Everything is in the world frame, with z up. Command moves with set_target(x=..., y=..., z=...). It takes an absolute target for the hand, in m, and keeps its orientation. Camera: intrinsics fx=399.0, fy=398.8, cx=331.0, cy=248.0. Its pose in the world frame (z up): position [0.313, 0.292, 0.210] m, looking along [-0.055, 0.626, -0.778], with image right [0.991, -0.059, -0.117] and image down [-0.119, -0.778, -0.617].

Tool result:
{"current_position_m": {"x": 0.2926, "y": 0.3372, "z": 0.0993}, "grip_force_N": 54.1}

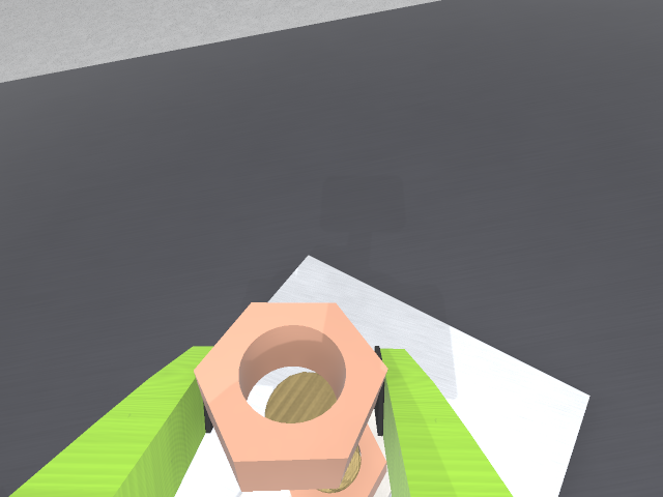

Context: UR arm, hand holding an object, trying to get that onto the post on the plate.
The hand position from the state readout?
{"x": 0.2926, "y": 0.3372, "z": 0.0993}
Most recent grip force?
54.1 N
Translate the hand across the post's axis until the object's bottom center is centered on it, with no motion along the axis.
set_target(x=0.2947, y=0.3383, z=0.0993)
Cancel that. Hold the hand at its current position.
set_target(x=0.2926, y=0.3372, z=0.0993)
